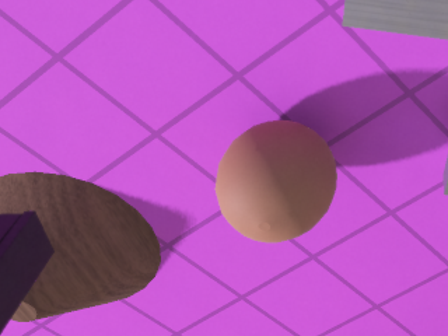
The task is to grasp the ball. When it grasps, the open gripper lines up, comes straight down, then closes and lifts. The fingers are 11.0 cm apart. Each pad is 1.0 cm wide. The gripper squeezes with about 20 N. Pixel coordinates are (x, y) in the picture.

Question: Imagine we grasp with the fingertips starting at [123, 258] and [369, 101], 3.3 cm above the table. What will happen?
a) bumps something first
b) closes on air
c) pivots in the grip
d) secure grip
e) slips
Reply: e
